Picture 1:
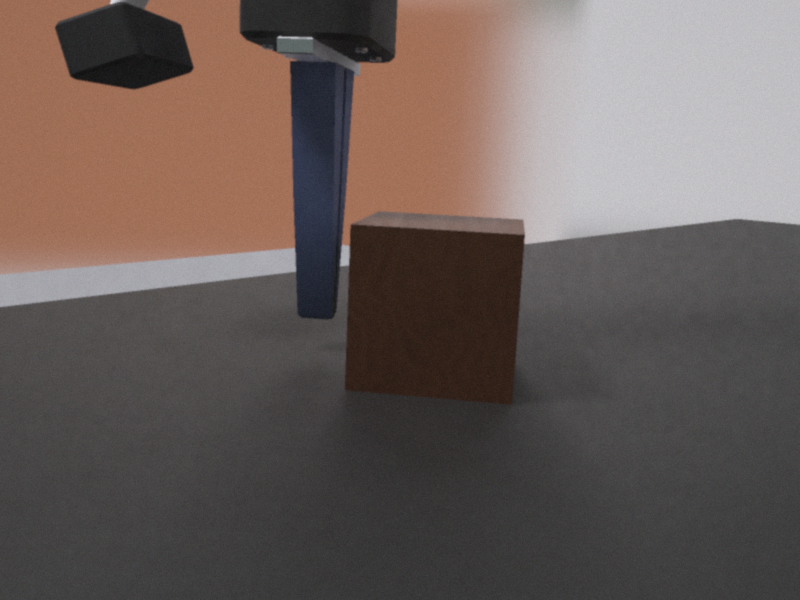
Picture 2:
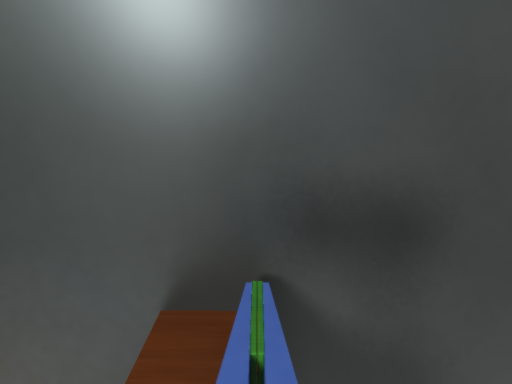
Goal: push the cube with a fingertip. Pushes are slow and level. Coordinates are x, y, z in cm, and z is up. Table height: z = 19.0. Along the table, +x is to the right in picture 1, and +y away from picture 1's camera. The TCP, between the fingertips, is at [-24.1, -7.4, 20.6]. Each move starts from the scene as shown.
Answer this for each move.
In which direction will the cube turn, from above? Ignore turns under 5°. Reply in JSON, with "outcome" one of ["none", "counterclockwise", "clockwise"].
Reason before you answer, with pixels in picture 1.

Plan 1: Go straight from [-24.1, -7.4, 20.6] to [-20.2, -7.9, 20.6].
Center of mass: [439, 299]
Path: [317, 316] to [402, 323]
Looking along the push, its line passes 2.3 cm left of the center of mass.
Pushing on the left turns it clockwise.
Answer: {"outcome": "clockwise"}

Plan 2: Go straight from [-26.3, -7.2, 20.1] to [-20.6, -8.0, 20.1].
Center of mass: [439, 299]
Path: [269, 324] to [394, 333]
Looking along the push, its line passes 2.2 cm left of the center of mass.
Pushing on the left turns it clockwise.
Answer: {"outcome": "clockwise"}

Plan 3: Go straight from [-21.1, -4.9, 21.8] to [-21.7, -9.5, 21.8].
Center of mass: [439, 299]
Path: [385, 283] to [369, 301]
Looking along the push, its line passes 3.0 cm right of the center of mass.
Pushing on the right turns it counterclockwise.
Answer: {"outcome": "counterclockwise"}

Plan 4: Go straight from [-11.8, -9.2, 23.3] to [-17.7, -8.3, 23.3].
Center of mass: [439, 299]
Path: [603, 277] to [464, 268]
Looking along the push, its line passes 2.2 cm right of the center of mass.
Pushing on the right turns it counterclockwise.
Answer: {"outcome": "counterclockwise"}

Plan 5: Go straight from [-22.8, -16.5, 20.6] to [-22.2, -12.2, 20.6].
Center of mass: [439, 299]
Path: [328, 374] to [352, 345]
Looking along the push, its line passes 3.2 cm left of the center of mass.
Pushing on the left turns it clockwise.
Answer: {"outcome": "clockwise"}

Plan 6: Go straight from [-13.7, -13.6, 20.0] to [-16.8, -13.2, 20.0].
Center of mass: [439, 299]
Path: [573, 378] to [492, 372]
Looking along the push, its line passes 2.4 cm left of the center of mass.
Pushing on the left turns it clockwise.
Answer: {"outcome": "clockwise"}

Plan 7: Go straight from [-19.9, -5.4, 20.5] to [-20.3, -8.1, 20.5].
Center of mass: [439, 299]
Path: [409, 312] to [402, 325]
Looking along the push, its line passes 1.8 cm right of the center of mass.
Pushing on the right turns it counterclockwise.
Answer: {"outcome": "counterclockwise"}

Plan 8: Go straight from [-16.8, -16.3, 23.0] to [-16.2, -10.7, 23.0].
Center of mass: [439, 299]
Path: [508, 312] to [503, 284]
Looking along the push, its line passes 2.6 cm right of the center of mass.
Pushing on the right turns it counterclockwise.
Answer: {"outcome": "counterclockwise"}
